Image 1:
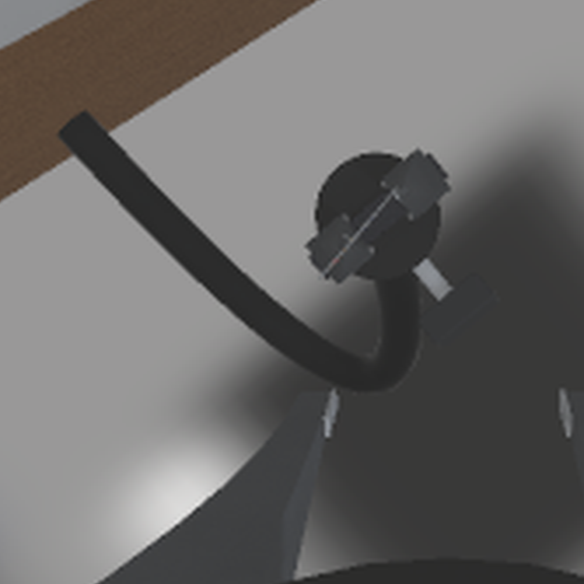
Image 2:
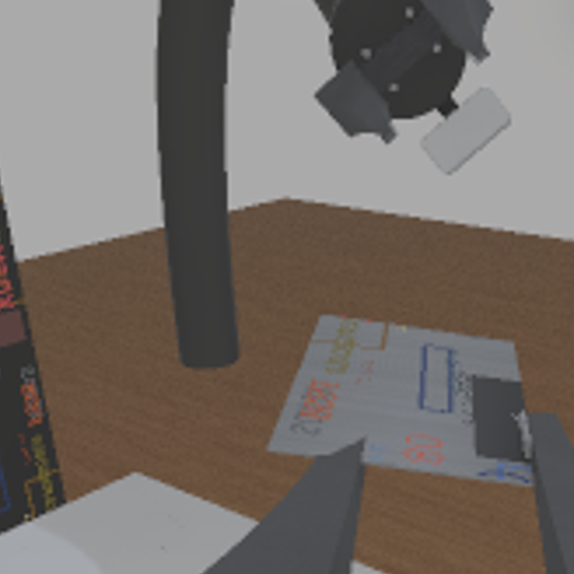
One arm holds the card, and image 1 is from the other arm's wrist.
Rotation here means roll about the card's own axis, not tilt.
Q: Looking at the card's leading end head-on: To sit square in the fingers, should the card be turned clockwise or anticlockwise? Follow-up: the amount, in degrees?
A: 9 deg clockwise
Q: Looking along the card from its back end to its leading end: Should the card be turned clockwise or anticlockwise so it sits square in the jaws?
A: Anticlockwise
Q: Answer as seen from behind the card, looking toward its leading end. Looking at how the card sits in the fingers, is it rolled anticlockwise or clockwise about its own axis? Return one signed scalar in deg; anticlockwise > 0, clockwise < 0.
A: -9
